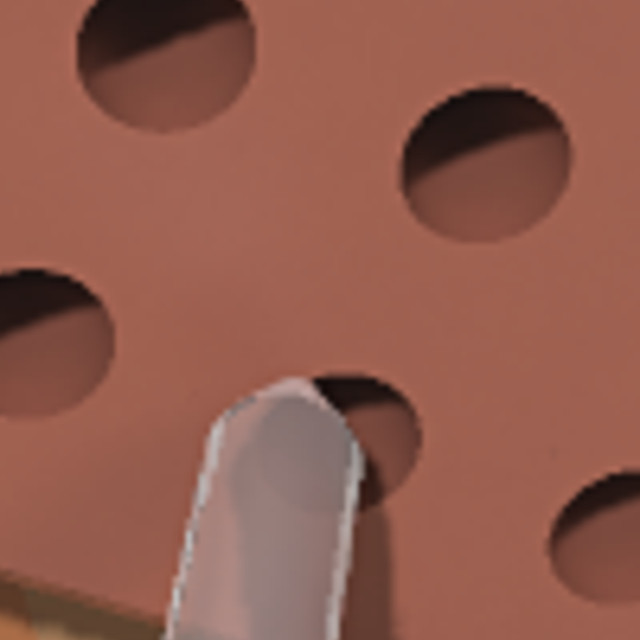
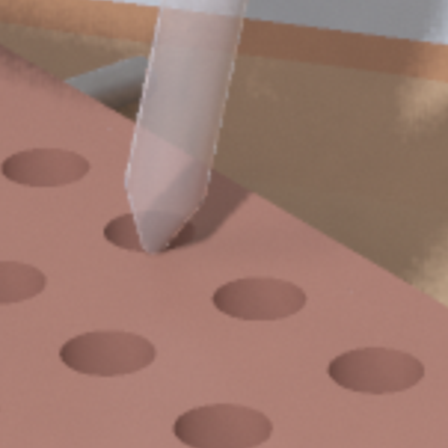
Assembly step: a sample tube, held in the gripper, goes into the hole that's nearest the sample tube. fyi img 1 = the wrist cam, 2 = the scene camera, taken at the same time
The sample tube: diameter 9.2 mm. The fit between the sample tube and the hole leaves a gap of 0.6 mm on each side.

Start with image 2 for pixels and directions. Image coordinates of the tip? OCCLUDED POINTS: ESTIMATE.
[152, 248]
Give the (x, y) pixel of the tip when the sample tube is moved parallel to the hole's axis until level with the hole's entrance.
[152, 251]
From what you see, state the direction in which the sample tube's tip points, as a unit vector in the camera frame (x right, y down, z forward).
[-0.20, 0.85, 0.50]
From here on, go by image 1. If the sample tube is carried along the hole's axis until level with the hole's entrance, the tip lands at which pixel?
[294, 389]
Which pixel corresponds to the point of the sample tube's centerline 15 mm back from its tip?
[272, 521]
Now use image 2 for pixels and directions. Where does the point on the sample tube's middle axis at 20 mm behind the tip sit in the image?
[183, 102]
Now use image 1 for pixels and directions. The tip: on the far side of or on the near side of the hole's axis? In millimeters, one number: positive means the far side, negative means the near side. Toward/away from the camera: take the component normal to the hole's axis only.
-5
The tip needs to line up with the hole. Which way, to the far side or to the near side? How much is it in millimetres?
5 mm to the far side
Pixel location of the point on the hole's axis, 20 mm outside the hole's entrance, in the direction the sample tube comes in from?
[390, 632]
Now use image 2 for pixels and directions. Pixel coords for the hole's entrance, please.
[149, 231]
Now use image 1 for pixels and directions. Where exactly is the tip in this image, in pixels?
[295, 393]
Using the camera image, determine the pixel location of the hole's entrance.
[338, 445]
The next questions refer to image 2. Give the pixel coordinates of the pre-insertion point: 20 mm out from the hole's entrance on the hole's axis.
[148, 71]
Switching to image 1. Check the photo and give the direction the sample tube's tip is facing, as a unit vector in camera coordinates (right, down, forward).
[0.08, -0.50, 0.86]
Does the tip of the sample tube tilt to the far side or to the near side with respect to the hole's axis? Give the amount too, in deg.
5° to the far side
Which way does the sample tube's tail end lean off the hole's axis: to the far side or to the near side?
Near side
